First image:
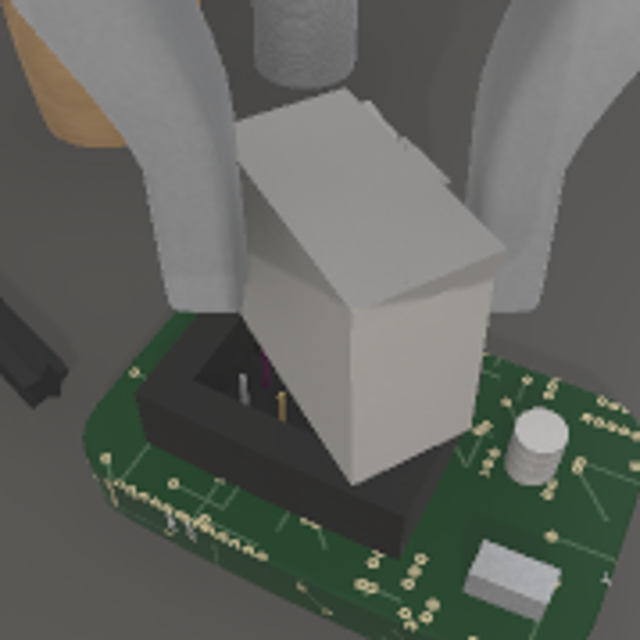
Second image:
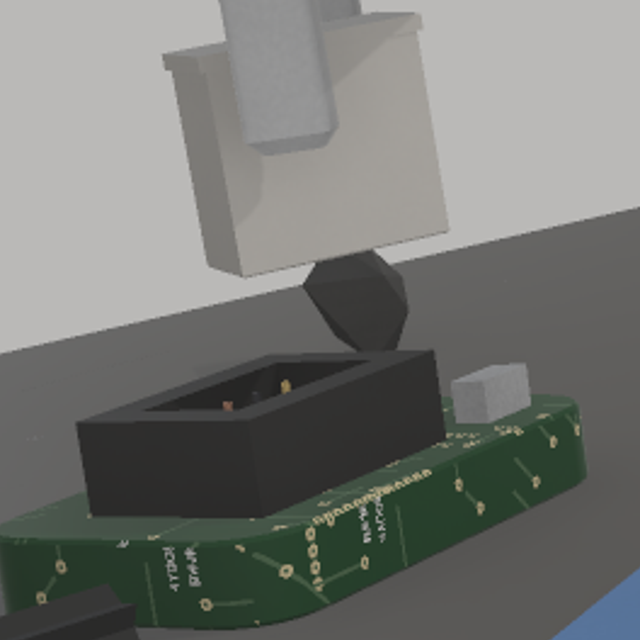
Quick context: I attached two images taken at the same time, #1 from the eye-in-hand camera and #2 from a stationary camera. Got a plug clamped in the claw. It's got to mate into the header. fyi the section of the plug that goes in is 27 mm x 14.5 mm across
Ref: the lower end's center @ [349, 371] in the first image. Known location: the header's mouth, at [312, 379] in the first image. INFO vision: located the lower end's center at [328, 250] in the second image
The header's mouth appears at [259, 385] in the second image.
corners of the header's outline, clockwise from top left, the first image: [250, 305], [430, 377], [382, 464], [192, 379]
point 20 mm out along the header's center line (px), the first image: [312, 273]
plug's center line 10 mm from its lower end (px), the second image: [314, 170]
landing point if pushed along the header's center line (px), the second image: [345, 369]
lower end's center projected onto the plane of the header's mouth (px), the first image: [345, 445]
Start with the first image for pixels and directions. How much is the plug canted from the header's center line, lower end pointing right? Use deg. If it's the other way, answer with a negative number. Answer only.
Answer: +2
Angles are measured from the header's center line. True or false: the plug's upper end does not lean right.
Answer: true
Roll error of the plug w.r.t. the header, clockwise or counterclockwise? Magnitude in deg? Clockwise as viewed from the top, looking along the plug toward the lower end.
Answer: clockwise, 35°
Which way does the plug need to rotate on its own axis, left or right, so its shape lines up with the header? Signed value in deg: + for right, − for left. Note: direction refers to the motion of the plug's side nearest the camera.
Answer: +35
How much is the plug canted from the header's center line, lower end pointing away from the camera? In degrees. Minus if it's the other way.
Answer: -1
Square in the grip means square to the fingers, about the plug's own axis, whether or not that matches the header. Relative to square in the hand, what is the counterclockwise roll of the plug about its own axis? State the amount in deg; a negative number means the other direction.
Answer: +29
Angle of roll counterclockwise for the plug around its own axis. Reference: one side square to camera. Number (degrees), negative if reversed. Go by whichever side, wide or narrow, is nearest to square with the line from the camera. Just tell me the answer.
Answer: +29
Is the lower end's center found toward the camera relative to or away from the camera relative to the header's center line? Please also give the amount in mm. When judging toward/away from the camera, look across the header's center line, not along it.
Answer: toward, 10.2 mm
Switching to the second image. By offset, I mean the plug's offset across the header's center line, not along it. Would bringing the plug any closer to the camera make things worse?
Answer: No
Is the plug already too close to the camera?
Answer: No
